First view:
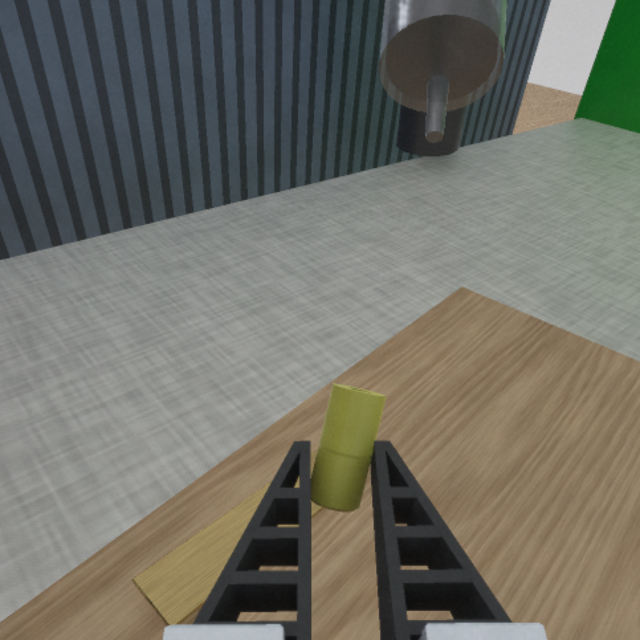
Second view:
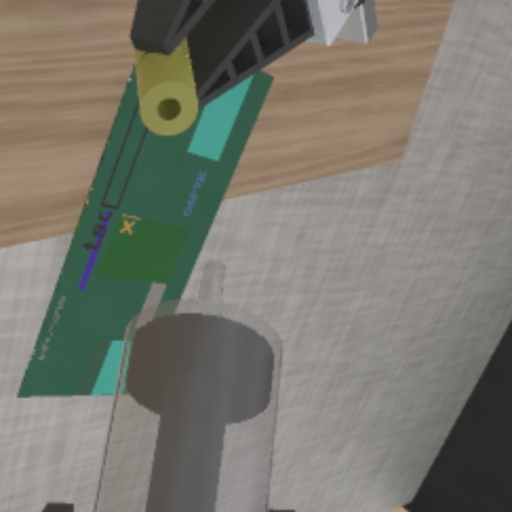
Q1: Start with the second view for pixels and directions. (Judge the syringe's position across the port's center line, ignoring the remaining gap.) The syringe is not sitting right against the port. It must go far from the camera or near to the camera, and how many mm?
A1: Far from the camera, by 3.1 mm.
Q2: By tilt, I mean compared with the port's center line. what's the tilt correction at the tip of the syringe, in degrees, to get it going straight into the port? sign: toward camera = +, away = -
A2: -9°
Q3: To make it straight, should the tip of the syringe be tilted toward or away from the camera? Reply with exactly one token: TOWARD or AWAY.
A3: AWAY
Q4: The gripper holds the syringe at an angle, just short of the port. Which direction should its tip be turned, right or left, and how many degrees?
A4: Left, 14 degrees
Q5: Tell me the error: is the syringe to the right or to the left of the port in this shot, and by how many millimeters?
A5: To the right, 3.6 millimeters
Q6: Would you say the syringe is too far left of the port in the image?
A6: No
